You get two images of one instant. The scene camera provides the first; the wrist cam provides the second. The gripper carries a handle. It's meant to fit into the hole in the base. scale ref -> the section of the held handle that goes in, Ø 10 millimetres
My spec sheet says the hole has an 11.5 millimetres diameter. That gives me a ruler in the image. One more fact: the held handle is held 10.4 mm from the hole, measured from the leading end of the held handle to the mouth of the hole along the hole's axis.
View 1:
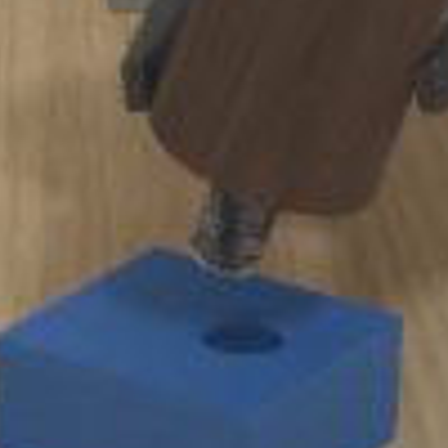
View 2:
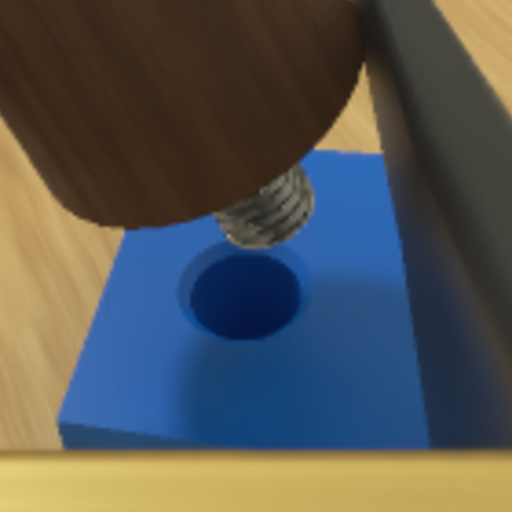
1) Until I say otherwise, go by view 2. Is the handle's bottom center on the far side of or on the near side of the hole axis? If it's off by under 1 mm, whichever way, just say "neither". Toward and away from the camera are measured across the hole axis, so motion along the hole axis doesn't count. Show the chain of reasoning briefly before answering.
View 2: bottom at (270, 212), hole at (244, 287)
View 1: bottom at (221, 258), hole at (243, 333)
Let g be the gap along the axis, d the offset away from view 2's camera, and s the offset to the right in view 2
s ≈ 3.5 mm
In view 2 it looks 6.7 mm out along the axis: 0.67 g + 0.74 d - 0.01 s = 6.7
In view 1 it looks 10.0 mm out along the axis: 0.91 g - 0.4 d + 0.11 s = 10.0
Solving: g = 10.4 mm, d = -0.3 mm
Final answer: neither

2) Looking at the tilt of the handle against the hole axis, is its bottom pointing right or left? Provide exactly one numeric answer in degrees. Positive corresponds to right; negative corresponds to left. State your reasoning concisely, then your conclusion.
Bottom at (270, 212)
20 mm back along its center line: (184, 67)
If it were straight, that would be at (250, 52)
The difference has a component of 67.6 px left
At about 11.13 px/mm, that's 67.6 / 11.13 = 6.1 mm
Its back end leans asin(6.1 / 20) = 18° that way, so its bottom points right
Final answer: 18
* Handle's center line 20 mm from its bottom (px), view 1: (270, 132)
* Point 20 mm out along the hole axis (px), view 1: (249, 196)
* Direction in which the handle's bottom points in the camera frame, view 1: [-0.32, 0.86, 0.40]
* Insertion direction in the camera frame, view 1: [-0.04, 0.94, 0.33]
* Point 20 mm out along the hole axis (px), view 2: (223, 141)
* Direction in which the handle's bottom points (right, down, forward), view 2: [0.43, 0.76, 0.49]
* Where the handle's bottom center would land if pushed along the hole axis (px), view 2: (278, 285)
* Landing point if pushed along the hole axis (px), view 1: (219, 328)
